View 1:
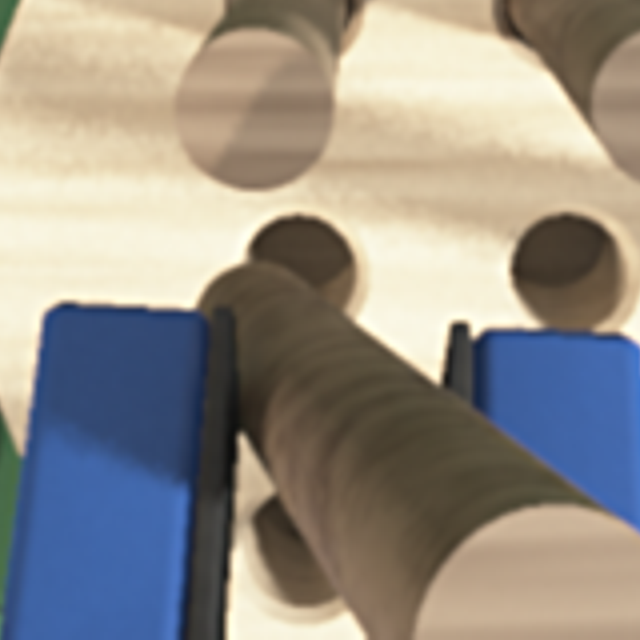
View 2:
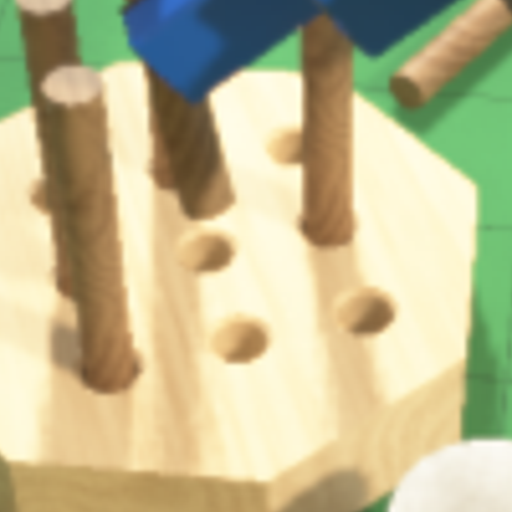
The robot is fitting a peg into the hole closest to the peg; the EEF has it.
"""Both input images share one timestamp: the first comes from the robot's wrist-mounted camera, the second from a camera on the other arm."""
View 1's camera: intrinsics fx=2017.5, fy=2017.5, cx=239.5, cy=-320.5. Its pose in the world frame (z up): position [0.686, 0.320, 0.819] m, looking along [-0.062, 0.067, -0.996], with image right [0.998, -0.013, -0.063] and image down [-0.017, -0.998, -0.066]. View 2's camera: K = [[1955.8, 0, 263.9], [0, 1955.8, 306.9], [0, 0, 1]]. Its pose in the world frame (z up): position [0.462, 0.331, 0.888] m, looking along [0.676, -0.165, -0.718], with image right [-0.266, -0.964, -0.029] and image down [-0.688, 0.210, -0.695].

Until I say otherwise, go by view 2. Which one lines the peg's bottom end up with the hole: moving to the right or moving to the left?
right
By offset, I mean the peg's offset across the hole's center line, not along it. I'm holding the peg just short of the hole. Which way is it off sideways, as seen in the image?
Left.
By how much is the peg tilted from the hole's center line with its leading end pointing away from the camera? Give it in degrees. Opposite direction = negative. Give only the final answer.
-8
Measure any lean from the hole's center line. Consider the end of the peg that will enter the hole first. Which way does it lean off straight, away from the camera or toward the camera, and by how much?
Toward the camera, 8°
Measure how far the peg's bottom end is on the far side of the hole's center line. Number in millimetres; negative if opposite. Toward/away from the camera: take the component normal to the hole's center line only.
-2
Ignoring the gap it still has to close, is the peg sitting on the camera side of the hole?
Yes
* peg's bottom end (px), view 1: (255, 328)
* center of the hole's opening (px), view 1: (298, 275)
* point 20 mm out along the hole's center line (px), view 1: (289, 338)
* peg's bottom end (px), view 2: (208, 204)
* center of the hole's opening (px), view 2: (239, 338)
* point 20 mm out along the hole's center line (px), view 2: (234, 253)
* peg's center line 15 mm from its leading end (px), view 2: (187, 123)
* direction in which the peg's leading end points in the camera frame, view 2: [0.19, 0.77, 0.61]
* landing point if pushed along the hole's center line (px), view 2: (218, 351)
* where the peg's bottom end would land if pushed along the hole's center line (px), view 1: (277, 225)
